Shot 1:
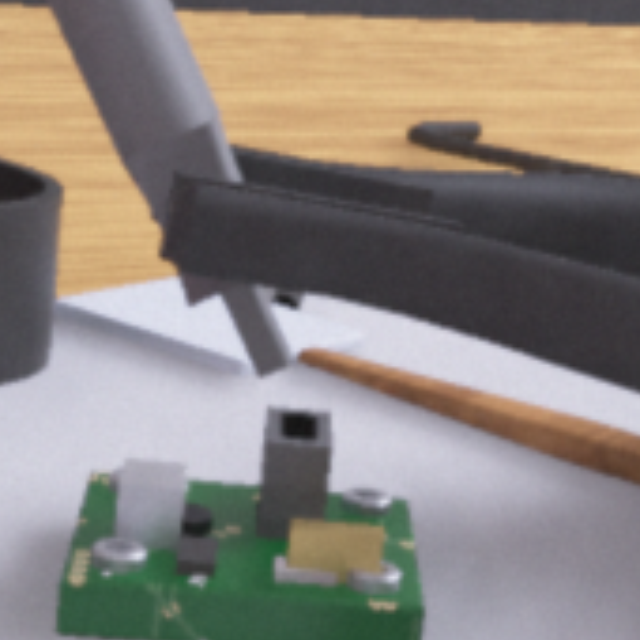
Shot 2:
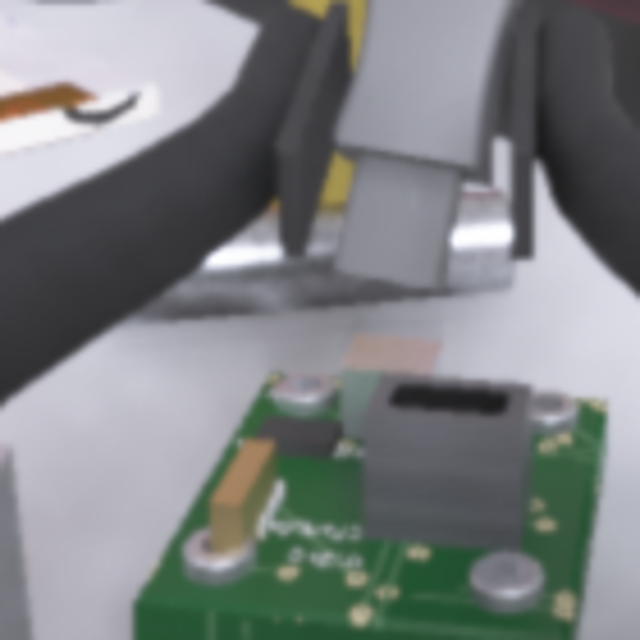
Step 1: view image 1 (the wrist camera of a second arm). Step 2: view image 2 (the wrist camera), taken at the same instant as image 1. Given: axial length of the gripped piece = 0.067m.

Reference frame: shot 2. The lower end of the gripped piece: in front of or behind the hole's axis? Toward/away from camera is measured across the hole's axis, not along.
behind
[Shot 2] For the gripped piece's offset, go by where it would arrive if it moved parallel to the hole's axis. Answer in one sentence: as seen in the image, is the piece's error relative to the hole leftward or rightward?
Its error is leftward.
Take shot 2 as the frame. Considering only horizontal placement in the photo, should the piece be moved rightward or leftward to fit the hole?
It should be moved rightward.
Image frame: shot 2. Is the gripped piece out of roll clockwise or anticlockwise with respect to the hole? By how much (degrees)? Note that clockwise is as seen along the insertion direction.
clockwise, 1°
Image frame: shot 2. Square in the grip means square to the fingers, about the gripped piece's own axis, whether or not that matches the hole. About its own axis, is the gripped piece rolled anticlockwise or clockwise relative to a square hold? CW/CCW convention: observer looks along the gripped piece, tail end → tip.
clockwise
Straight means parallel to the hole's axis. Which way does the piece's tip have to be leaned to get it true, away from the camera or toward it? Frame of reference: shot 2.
Away
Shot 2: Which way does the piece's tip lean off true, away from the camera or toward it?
Toward
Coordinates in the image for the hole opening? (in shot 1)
(299, 426)
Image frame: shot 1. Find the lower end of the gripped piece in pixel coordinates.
(275, 366)
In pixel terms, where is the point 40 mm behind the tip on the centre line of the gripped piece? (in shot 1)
(120, 28)
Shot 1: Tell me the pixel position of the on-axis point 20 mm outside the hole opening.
(317, 255)
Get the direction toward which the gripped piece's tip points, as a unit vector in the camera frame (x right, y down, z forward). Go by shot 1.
[0.39, 0.90, 0.17]
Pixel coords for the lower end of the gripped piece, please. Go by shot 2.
(387, 282)
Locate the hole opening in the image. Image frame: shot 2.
(449, 399)
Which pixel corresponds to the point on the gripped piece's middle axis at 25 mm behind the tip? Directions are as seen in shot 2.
(444, 6)
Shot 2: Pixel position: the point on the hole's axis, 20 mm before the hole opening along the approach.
(450, 175)
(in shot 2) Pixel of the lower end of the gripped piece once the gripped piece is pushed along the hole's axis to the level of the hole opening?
(387, 374)
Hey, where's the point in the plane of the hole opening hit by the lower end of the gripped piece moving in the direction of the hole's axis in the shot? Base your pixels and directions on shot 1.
(267, 440)
